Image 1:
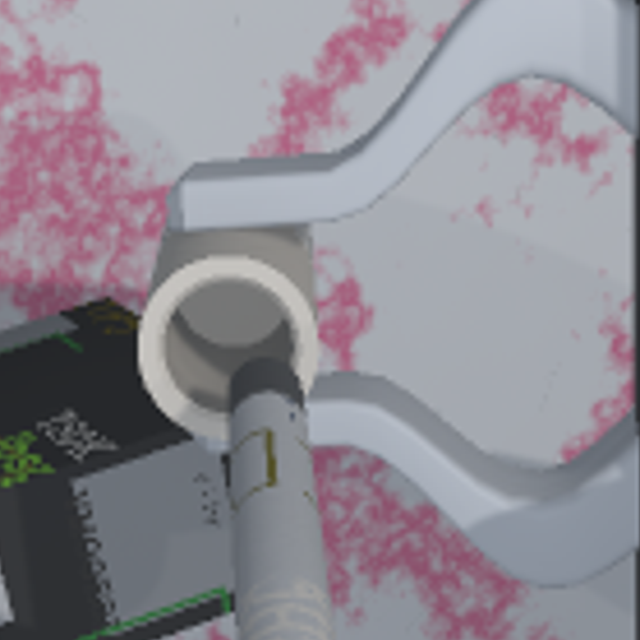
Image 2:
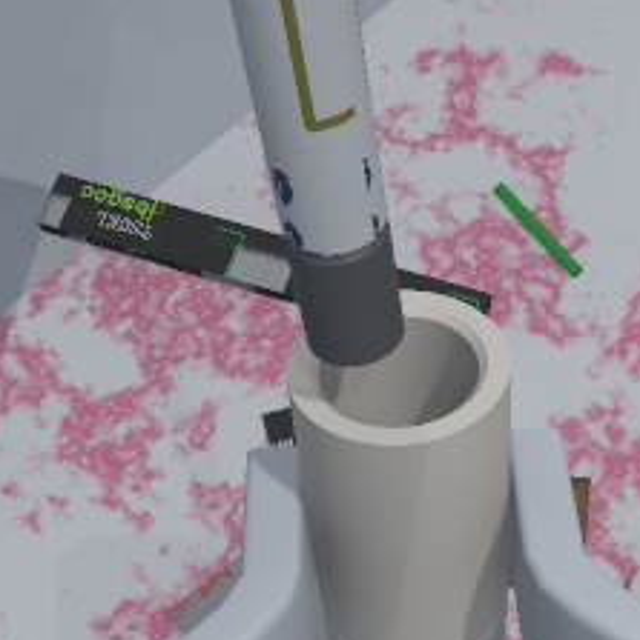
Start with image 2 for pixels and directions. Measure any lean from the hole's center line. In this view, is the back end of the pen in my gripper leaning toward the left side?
Yes

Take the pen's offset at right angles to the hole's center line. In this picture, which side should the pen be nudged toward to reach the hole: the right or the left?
It should be nudged toward the right.

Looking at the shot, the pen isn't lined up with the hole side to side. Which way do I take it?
Right

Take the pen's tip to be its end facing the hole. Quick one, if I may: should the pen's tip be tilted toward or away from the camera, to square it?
Toward

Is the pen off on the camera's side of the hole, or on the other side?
the camera's side

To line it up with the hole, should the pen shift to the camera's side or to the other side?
the other side

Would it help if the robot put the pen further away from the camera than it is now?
Yes
